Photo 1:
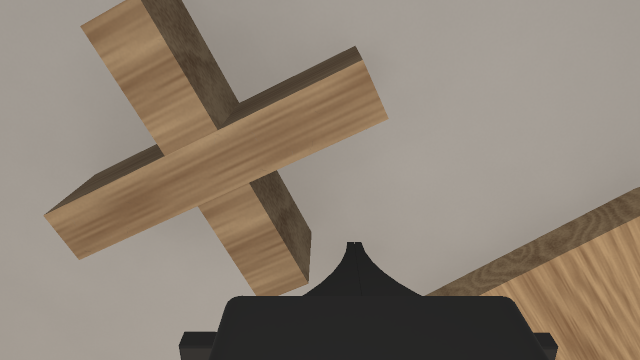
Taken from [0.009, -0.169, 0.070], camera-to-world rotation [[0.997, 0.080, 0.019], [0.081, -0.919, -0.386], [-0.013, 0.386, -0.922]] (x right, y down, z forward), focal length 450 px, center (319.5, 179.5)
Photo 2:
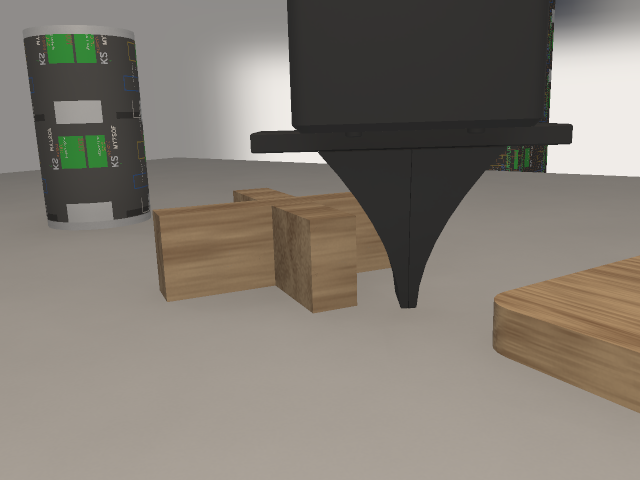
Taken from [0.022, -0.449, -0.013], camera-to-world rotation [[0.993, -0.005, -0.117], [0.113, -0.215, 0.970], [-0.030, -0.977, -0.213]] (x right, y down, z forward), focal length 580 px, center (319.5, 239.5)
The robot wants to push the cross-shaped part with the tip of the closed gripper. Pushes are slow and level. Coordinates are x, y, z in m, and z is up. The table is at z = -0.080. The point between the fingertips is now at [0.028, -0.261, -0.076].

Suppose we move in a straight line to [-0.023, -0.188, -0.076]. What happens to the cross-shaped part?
It slides, and turns counterclockwise by about 25° (seen from above).
